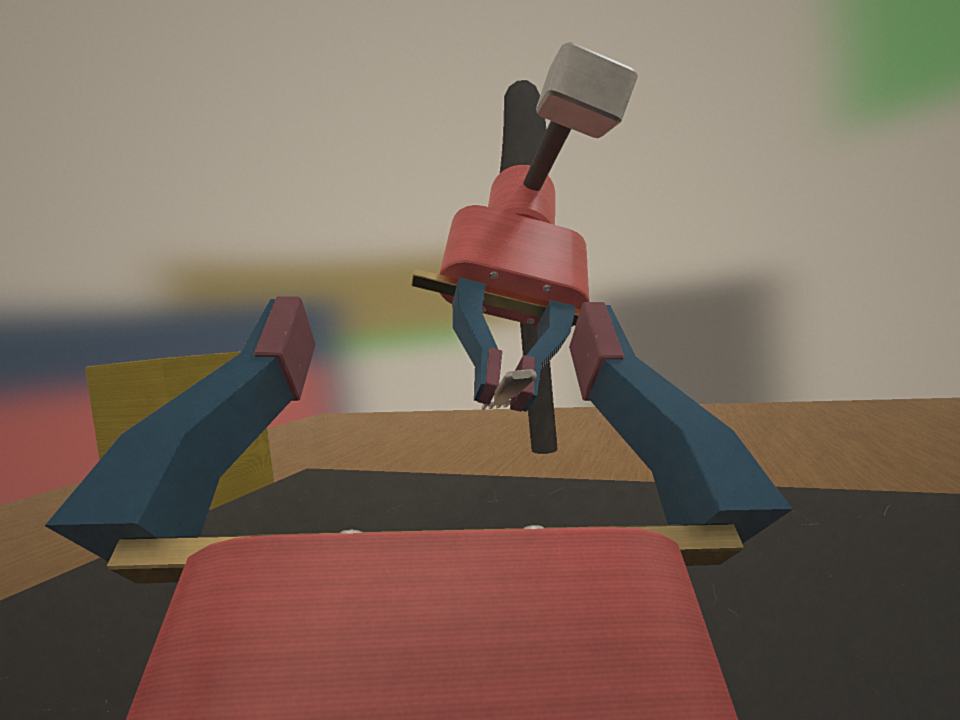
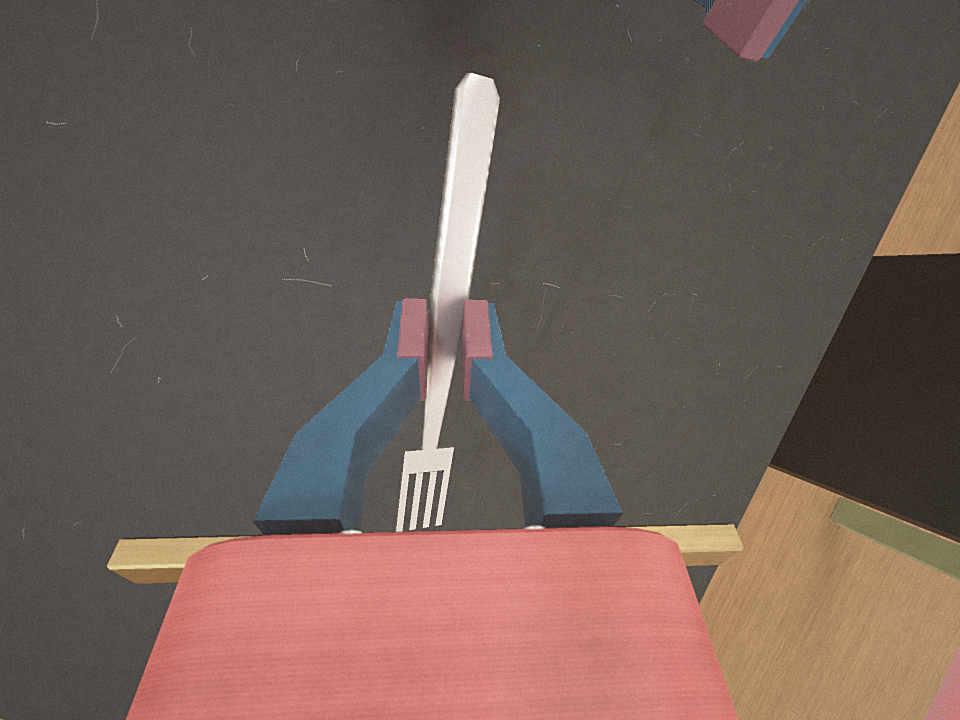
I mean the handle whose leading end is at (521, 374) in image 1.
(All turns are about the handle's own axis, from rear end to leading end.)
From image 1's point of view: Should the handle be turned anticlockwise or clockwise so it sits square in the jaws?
Clockwise
